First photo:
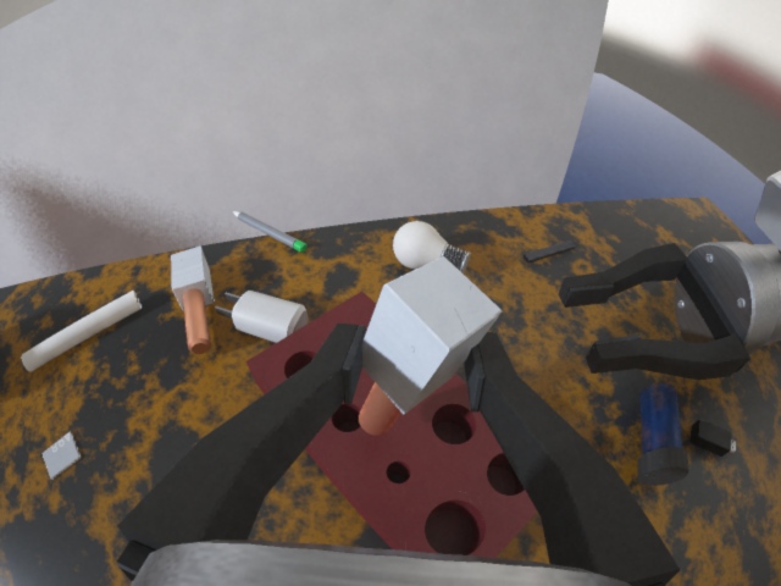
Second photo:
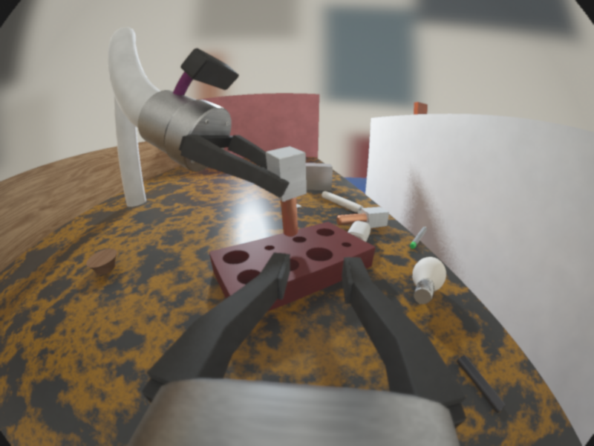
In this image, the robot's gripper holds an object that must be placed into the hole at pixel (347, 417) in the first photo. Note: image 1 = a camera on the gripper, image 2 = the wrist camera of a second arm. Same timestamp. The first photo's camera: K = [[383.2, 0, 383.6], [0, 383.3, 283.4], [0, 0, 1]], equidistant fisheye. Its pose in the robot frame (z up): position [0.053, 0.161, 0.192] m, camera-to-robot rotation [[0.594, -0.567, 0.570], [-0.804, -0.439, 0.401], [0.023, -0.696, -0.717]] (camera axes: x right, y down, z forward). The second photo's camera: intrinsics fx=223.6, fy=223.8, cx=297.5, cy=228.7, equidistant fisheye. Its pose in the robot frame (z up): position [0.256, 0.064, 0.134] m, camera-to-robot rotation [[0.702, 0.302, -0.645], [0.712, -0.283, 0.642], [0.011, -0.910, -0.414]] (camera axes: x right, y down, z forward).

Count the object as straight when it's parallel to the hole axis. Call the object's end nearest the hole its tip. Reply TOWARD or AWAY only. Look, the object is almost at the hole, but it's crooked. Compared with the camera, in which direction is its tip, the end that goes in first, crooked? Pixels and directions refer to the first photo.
AWAY
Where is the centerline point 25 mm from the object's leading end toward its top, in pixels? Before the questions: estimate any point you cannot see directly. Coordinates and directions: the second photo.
(289, 212)
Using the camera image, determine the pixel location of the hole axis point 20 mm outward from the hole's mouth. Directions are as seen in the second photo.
(299, 222)
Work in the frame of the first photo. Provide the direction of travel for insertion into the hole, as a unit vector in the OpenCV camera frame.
[-0.02, 0.70, 0.72]
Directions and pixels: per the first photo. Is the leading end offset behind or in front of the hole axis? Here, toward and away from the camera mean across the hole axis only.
In front
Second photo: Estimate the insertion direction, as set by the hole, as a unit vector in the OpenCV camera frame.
[-0.01, 0.91, 0.41]
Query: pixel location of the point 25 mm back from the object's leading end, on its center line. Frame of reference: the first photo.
(389, 396)
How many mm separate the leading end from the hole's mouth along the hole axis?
13 mm
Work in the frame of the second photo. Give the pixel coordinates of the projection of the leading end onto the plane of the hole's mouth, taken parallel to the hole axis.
(290, 244)
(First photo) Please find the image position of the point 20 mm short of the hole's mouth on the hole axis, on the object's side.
(344, 398)
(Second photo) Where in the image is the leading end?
(290, 233)
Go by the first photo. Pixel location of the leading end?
(374, 421)
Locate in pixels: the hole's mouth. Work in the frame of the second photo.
(299, 239)
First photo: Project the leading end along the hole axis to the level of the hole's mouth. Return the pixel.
(374, 431)
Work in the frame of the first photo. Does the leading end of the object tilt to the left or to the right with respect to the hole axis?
Left
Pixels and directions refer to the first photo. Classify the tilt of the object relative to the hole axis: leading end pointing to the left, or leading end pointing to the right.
Left
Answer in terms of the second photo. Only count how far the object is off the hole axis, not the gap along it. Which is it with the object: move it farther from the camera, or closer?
Move it farther from the camera, 11 mm.
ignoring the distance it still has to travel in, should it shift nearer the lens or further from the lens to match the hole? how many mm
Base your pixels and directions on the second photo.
further from the lens, 11 mm
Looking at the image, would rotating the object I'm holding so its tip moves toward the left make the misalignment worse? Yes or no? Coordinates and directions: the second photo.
No
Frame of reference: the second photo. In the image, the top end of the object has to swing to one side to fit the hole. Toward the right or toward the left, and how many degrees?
Toward the right, 3°
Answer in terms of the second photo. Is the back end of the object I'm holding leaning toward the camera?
Yes.
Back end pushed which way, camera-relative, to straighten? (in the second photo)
Away from the camera.
